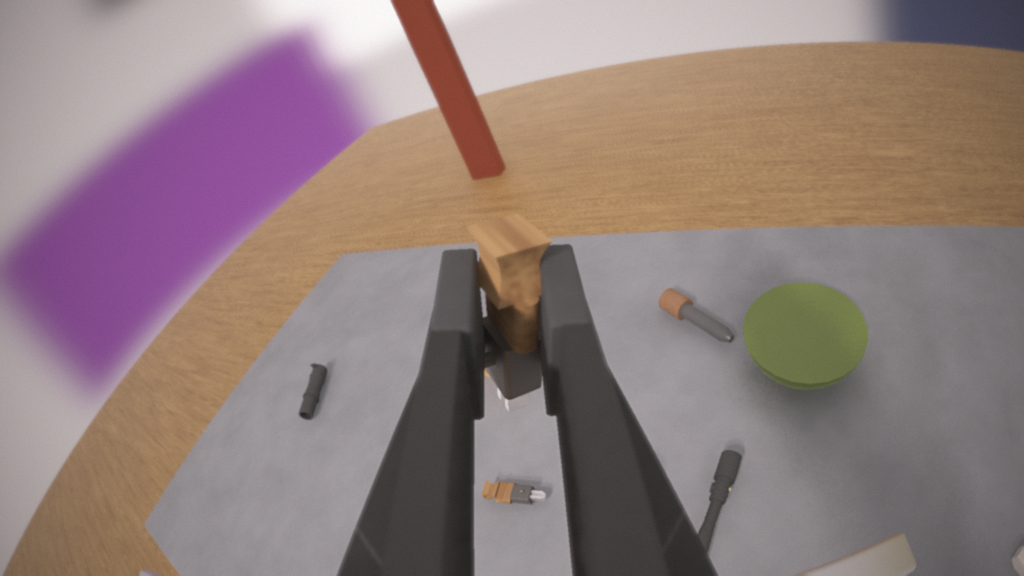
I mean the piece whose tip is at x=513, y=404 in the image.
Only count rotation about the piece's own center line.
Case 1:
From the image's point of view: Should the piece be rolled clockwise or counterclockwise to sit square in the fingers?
clockwise
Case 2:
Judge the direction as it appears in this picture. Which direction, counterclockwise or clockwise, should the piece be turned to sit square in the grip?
clockwise
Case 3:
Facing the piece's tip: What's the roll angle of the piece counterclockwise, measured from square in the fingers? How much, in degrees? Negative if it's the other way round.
-25
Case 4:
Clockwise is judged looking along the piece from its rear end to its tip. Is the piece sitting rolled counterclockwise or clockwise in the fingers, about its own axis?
counterclockwise
